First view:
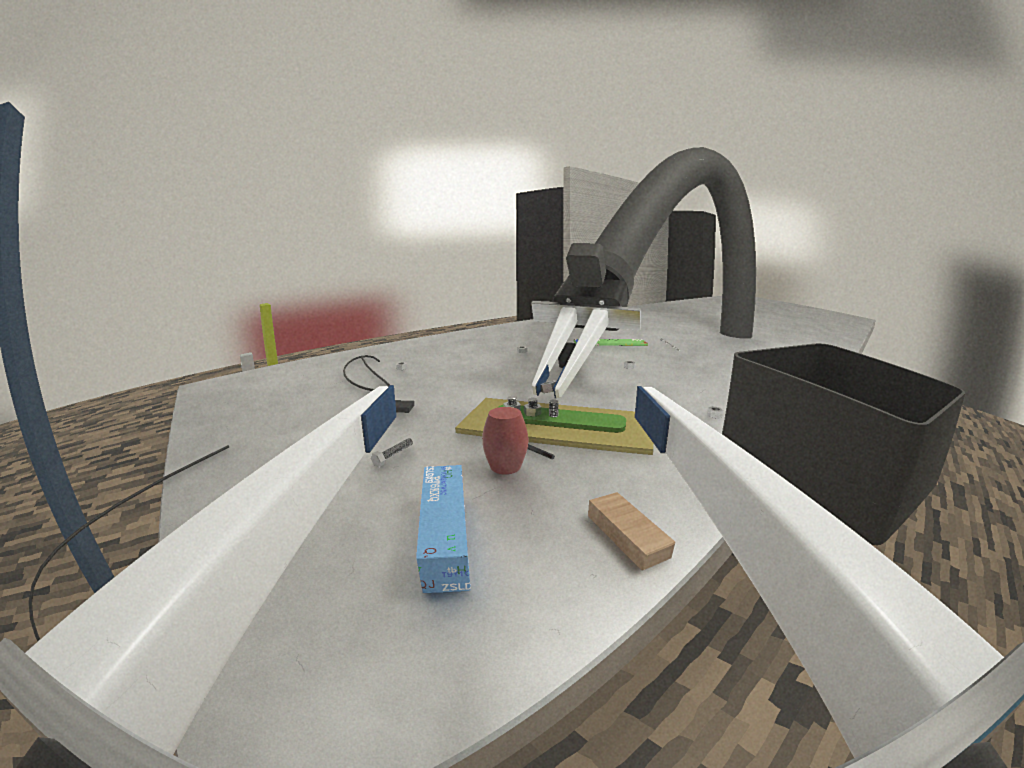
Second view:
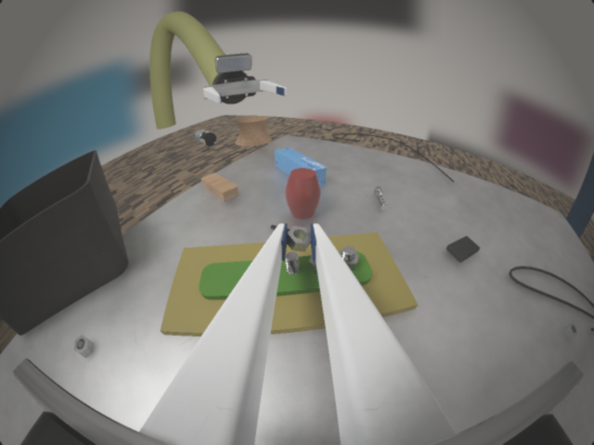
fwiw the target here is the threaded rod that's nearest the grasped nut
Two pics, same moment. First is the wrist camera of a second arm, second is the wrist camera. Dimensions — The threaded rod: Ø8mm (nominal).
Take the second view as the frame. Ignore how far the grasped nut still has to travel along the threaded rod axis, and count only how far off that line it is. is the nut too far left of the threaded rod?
no
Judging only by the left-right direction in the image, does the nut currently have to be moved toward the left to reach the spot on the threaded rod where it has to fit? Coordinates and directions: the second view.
Yes
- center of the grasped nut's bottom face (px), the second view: (297, 243)
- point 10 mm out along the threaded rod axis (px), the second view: (291, 243)
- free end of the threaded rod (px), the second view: (292, 255)
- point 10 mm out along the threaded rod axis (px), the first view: (554, 389)
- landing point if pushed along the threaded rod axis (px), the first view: (549, 401)
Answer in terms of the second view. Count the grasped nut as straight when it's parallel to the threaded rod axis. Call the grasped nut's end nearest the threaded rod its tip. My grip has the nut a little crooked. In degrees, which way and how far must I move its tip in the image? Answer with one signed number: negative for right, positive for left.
-16°
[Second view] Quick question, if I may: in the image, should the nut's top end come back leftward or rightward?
It should come back 16° leftward.
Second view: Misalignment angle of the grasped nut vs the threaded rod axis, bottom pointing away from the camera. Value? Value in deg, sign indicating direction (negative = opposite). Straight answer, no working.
5
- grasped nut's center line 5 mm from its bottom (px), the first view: (548, 384)
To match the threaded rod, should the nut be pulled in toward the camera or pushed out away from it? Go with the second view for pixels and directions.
Pulled in
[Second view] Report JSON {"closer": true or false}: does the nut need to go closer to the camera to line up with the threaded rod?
{"closer": true}
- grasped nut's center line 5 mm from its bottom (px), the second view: (299, 237)
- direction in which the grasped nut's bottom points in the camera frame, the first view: [0.23, 0.96, 0.13]
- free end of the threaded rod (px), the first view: (554, 401)
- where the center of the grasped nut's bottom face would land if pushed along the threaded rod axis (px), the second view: (297, 253)
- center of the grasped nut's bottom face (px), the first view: (550, 391)
